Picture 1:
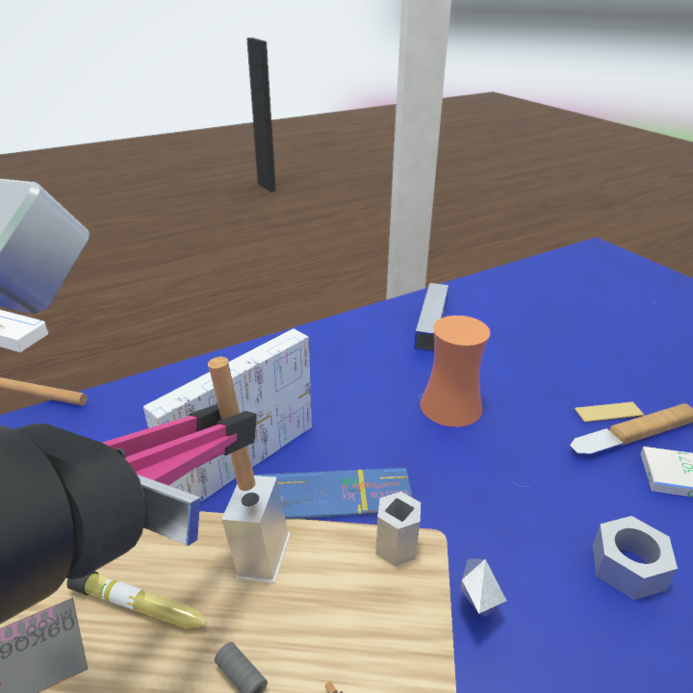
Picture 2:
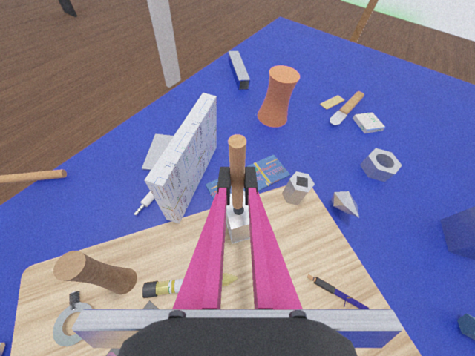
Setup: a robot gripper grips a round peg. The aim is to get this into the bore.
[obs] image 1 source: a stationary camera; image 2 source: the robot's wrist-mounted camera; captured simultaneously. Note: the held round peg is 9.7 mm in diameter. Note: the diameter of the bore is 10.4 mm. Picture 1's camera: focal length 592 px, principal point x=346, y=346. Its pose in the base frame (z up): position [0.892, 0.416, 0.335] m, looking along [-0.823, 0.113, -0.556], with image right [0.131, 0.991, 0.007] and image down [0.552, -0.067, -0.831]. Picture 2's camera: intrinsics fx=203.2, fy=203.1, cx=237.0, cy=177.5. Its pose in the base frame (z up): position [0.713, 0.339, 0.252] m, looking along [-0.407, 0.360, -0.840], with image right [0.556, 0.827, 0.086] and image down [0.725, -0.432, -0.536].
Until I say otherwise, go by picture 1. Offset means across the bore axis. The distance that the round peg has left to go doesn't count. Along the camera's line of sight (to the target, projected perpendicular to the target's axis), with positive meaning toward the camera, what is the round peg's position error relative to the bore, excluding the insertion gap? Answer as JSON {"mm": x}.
{"mm": -1.6}
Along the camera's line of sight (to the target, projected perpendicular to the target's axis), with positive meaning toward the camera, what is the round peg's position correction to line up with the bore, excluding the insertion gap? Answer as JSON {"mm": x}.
{"mm": 1.6}
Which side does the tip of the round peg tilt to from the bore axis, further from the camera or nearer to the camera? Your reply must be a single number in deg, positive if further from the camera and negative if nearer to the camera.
0
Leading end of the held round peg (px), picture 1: x=246, y=484
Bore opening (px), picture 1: x=250, y=499
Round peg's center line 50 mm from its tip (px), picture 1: x=230, y=413
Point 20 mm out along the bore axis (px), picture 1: x=243, y=473
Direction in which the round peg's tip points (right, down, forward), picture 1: [0.08, 0.84, 0.53]
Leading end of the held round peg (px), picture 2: x=237, y=204
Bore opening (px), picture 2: x=238, y=209
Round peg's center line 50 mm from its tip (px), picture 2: x=237, y=172
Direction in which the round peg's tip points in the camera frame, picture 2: [0.00, 0.52, 0.85]
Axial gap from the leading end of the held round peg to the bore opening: 10.2 mm
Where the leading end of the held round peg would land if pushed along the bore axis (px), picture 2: x=237, y=208
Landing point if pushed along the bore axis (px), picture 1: x=249, y=497
